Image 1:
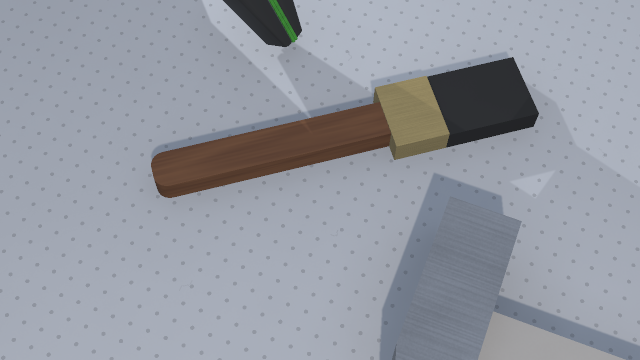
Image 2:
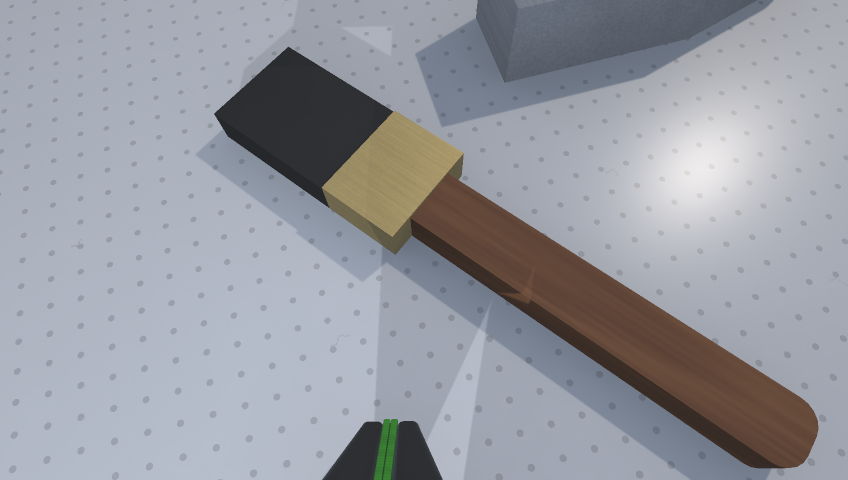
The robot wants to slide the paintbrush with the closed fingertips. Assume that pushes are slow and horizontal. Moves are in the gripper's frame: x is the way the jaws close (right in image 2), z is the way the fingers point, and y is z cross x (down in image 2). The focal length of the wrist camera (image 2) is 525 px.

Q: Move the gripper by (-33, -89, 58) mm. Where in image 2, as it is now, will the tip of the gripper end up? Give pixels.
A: (295, 98)

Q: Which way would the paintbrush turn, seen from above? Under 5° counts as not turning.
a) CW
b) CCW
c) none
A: a

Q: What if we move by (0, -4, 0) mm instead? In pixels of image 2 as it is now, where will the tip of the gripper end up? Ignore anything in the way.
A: (391, 435)

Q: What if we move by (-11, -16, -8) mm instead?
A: (337, 405)
